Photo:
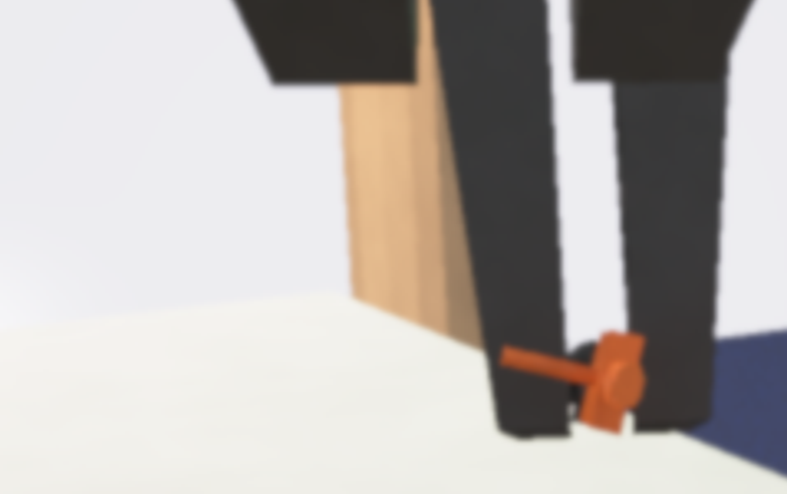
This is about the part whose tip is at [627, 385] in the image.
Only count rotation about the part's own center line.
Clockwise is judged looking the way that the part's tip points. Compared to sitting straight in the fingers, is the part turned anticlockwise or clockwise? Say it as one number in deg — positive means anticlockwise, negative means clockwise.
16
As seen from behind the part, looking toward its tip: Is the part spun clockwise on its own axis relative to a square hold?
No
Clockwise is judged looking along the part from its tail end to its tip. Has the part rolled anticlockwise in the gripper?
Yes
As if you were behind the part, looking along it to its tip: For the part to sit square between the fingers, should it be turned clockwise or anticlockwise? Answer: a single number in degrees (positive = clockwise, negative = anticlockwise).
16
